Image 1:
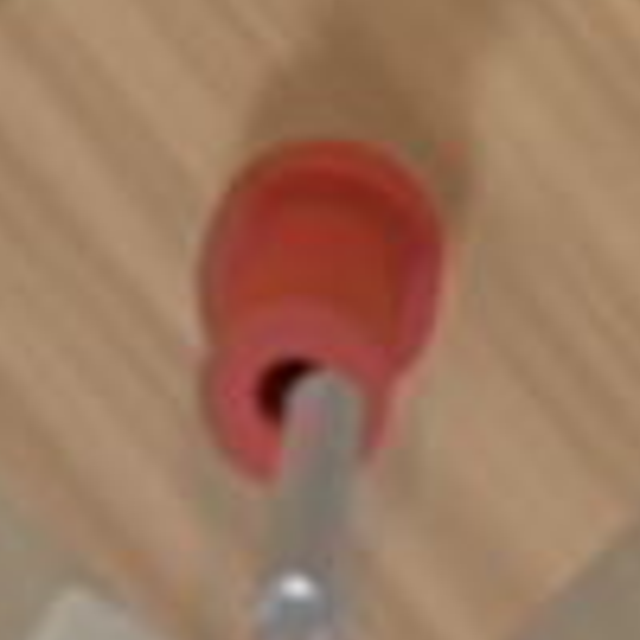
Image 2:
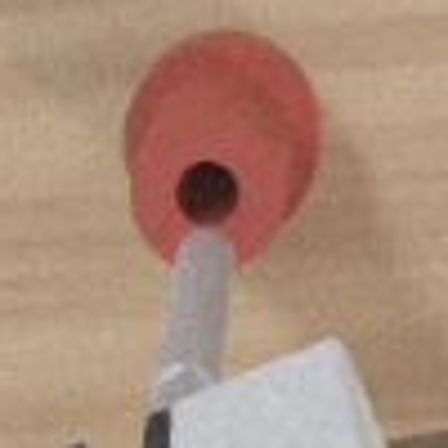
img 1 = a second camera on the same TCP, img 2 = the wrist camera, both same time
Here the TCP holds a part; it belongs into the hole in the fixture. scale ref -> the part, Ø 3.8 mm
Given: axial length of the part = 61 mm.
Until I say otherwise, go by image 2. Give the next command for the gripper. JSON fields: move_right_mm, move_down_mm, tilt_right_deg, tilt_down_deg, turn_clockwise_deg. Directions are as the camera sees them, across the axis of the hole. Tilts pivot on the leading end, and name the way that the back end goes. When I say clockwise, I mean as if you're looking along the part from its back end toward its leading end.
{"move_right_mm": -0.2, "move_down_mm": -2.8, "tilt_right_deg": -1, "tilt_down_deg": -2, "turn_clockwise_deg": 0}
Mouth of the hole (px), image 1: x=293, y=395
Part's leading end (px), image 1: x=326, y=405
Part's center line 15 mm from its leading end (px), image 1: x=308, y=515
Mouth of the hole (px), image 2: x=207, y=193
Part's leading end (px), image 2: x=205, y=257
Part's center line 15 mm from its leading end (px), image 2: x=195, y=329
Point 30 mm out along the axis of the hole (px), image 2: x=174, y=313
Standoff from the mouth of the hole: 0.58 cm
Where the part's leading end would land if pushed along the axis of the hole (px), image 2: x=210, y=236
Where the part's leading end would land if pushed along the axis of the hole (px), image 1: x=333, y=364
